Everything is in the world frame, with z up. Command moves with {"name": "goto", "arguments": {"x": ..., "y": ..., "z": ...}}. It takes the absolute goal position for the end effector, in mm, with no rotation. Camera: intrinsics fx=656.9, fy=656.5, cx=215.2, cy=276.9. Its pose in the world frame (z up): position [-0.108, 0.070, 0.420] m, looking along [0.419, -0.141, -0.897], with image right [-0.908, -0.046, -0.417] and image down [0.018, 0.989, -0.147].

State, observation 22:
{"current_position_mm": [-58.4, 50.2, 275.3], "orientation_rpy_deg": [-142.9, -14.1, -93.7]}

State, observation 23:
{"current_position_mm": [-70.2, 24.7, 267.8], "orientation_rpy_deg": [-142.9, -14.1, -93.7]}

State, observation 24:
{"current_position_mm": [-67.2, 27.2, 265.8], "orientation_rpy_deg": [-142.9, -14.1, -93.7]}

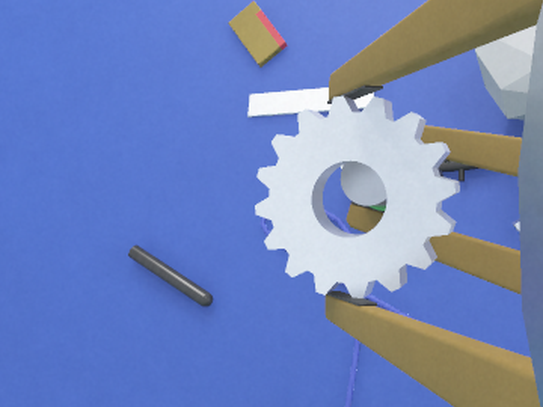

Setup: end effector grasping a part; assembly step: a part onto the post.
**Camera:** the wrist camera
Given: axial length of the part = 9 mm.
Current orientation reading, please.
[-142.9, -14.1, -93.7]
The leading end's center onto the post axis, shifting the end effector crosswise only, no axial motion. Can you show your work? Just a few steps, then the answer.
Now at [-67.2, 27.2, 265.8]
Move by [-2.3, -4.7, 1.3]
x: -67.2 - 2.3 = -69.5
y: 27.2 - 4.7 = 22.5
z: 265.8 + 1.3 = 267.1
Answer: {"name": "goto", "arguments": {"x": -69.5, "y": 22.5, "z": 267.1}}
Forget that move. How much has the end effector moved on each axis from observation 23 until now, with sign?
[3.0, 2.5, -2.0]
